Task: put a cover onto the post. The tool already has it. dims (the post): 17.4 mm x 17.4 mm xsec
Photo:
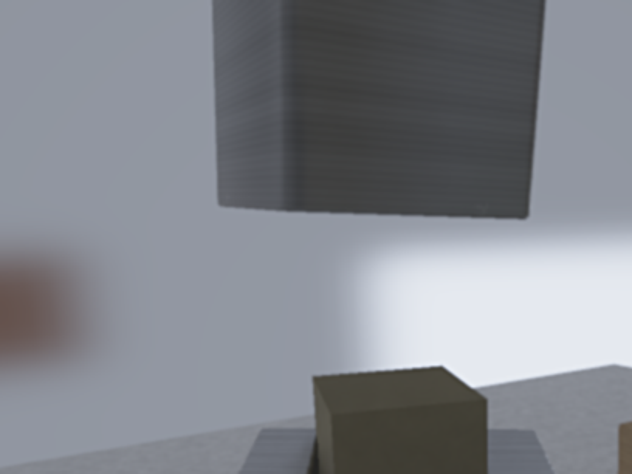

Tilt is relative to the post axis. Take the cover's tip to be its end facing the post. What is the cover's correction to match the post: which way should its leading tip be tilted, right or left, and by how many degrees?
Right, 4 degrees
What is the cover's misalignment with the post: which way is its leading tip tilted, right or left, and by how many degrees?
Left, 4 degrees
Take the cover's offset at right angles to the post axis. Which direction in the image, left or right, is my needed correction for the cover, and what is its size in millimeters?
Right, 2.5 mm
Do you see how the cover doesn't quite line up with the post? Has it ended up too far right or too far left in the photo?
It's ended up too far left.
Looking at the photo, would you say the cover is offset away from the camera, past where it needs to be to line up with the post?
No
